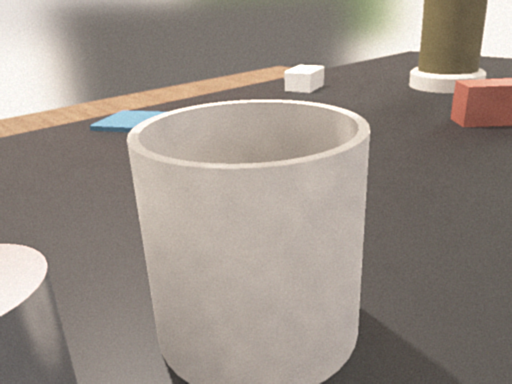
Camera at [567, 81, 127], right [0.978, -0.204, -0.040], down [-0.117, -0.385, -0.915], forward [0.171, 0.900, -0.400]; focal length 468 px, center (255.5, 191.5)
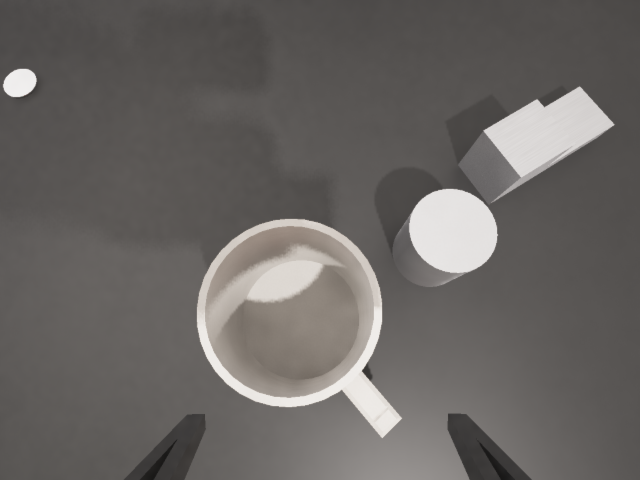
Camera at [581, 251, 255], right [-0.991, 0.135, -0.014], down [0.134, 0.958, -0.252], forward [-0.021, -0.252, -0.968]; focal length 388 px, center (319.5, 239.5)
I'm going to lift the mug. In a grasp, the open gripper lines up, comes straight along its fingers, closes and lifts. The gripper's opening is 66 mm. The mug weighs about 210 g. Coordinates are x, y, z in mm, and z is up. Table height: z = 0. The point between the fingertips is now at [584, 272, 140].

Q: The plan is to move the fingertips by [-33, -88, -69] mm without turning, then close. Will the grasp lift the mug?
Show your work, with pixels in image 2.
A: Open fingertips: [300, 197] and [431, 196]
Their height above the table: 71 mm
Way in: clear.
Between the pads: nothing. They close 8 mm to the side of it.
Answer: No.

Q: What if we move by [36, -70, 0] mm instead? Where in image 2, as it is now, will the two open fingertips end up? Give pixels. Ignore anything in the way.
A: [78, 199] and [286, 197]

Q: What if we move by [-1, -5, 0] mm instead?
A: [207, 402] and [447, 401]

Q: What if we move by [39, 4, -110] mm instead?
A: [194, 398] and [316, 398]

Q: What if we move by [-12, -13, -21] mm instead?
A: [258, 363] and [457, 362]

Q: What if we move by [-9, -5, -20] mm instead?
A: [249, 390] and [452, 389]

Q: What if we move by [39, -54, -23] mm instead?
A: [107, 264] and [288, 263]

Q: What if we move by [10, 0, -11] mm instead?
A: [182, 419] and [404, 418]

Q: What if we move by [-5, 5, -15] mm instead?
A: [237, 425] and [452, 425]
